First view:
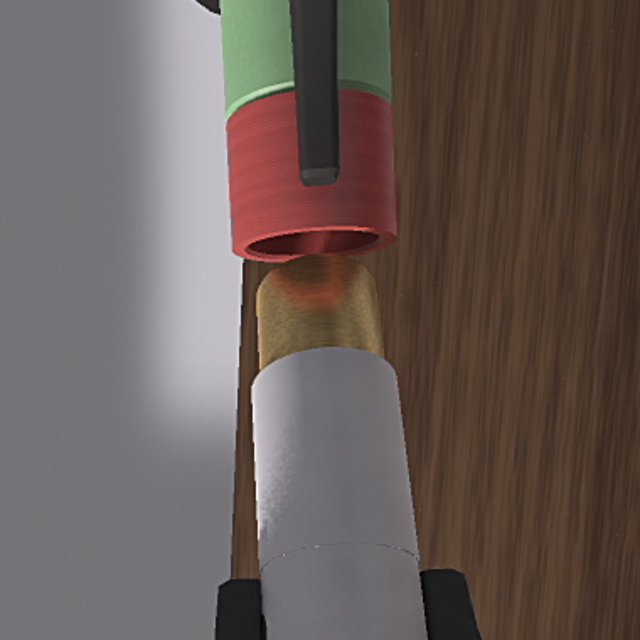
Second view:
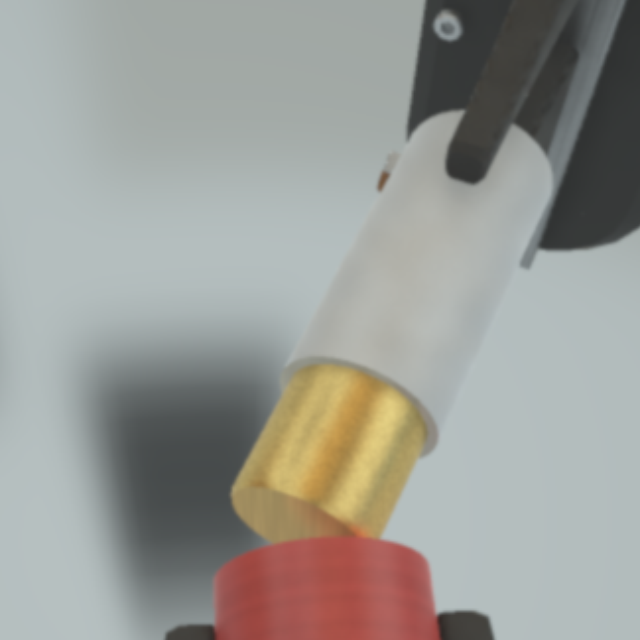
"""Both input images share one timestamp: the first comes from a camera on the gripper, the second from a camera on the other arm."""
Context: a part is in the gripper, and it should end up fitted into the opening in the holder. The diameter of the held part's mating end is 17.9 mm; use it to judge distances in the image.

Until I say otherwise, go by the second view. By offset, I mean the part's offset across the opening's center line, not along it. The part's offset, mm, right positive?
-2 mm
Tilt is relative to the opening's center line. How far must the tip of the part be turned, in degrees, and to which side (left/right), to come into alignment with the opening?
29 degrees, right
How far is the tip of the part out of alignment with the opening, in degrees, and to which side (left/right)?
29 degrees, left
